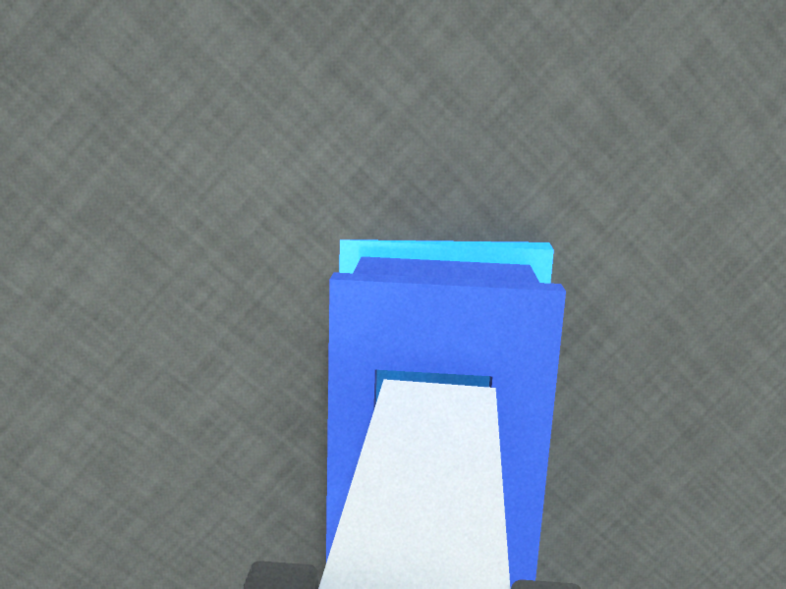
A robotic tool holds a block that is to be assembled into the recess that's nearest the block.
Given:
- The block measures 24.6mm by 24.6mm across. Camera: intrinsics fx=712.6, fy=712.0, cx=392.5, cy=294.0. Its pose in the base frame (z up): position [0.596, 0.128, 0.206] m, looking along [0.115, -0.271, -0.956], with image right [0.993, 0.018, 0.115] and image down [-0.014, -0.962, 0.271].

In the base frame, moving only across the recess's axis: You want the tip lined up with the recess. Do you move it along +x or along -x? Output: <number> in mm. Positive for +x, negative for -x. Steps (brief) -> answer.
Move right ≈ -1.4 mm, along [0.98, 0.02, 0.18]
Move to the far side ≈ 1.0 mm, along [0.02, -1.00, 0.01]
x: -1.4 × 0.98 + 1.0 × 0.02 = -1.4 mm
Final answer: -1.4

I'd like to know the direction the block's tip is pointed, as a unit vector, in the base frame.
[0.22, 0.01, -0.98]

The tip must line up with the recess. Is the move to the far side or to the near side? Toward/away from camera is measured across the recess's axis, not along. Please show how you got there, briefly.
Tip at [436, 433], recess at [430, 426]
Gap along the axis ≈ 5.5 mm
Pushed straight in, it lands at [436, 422]
Its miss has a component of 4.0 px to the near side
Scale that way ≈ 3.93 px/mm
Offset = 4.0 / 3.93 = 1.0 mm
Final answer: far side

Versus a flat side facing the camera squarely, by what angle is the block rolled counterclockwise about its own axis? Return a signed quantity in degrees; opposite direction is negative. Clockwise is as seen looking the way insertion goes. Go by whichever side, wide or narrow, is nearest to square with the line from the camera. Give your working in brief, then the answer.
Across its tip, its midline runs from [382, 429] to [491, 438]
Square to the camera, that would run from [382, 426] to [491, 440]
So it's rolled about 3° counterclockwise
Final answer: 3

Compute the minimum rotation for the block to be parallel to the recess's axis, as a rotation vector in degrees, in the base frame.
[-1, 3, 0]

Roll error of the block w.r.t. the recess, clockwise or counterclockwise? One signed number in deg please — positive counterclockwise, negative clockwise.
0

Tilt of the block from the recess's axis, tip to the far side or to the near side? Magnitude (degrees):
0 degrees

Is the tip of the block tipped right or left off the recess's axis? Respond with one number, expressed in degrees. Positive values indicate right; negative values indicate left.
3

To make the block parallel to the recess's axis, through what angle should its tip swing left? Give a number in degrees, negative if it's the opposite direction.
3
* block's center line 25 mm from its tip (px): [429, 493]
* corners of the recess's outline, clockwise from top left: [375, 369], [492, 376], [484, 481], [371, 474]
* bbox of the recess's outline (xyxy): [371, 369, 492, 481]
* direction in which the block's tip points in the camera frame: [0.11, -0.27, 0.96]
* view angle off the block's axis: 27 degrees
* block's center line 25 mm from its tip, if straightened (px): [435, 493]
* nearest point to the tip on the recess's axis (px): [430, 437]
